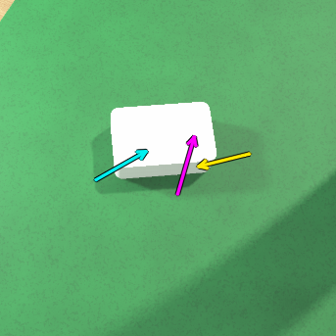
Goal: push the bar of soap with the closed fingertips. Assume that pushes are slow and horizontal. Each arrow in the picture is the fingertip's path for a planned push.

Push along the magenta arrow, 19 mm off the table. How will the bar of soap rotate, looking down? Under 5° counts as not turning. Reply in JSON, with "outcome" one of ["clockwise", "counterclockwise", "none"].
{"outcome": "counterclockwise"}

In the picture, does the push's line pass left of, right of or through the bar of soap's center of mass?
Right of it

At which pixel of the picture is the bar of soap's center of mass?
(161, 140)

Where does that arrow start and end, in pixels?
From (177, 194) to (194, 137)
